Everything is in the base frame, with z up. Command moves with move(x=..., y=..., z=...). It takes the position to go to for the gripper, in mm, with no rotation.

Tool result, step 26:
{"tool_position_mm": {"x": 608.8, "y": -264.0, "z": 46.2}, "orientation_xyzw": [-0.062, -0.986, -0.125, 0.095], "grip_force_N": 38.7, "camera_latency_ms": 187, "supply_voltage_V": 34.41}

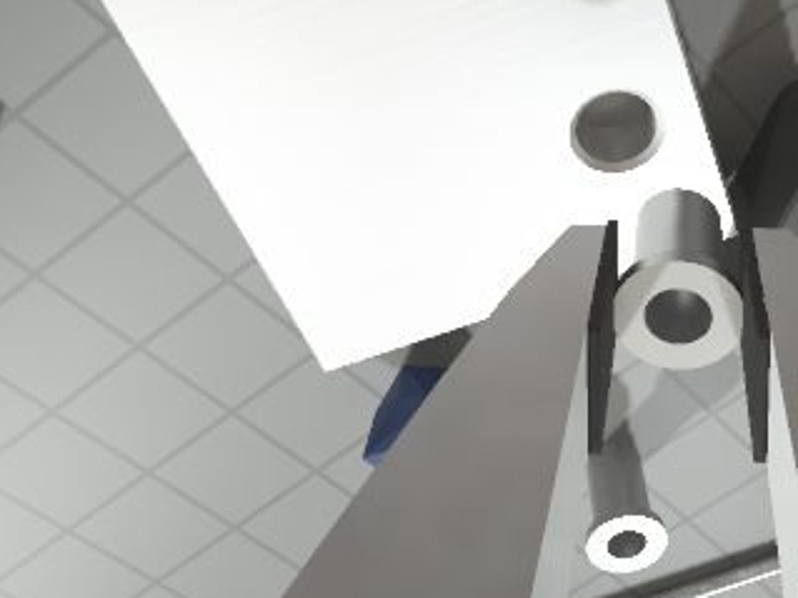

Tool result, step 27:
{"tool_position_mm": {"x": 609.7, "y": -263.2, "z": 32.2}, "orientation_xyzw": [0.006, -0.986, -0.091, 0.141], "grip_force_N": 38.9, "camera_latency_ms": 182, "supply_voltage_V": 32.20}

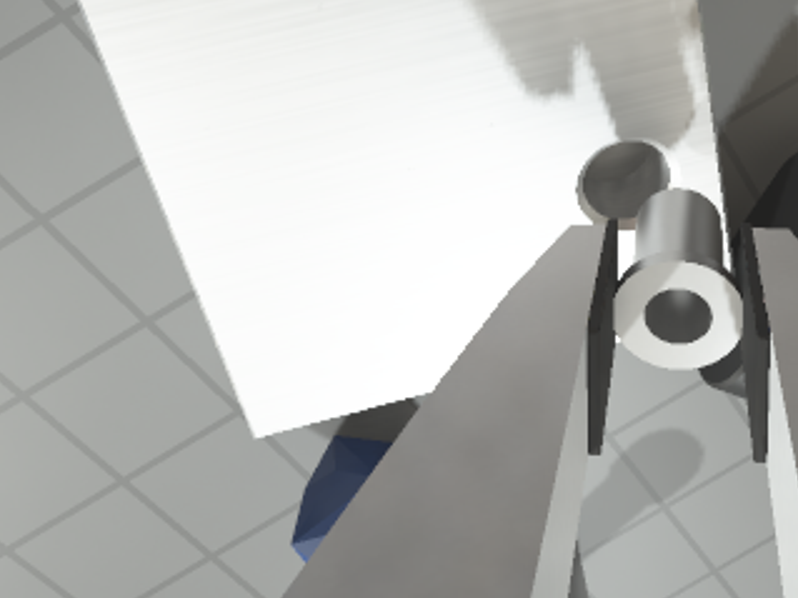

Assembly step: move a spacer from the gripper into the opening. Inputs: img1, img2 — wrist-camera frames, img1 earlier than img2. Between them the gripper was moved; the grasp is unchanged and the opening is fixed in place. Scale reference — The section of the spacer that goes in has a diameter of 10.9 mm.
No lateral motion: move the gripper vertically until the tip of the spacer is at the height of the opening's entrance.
move(x=609.7, y=-263.2, z=23.5)

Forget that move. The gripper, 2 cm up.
move(x=609.7, y=-263.2, z=52.2)

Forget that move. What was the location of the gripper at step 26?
{"x": 608.8, "y": -264.0, "z": 46.2}
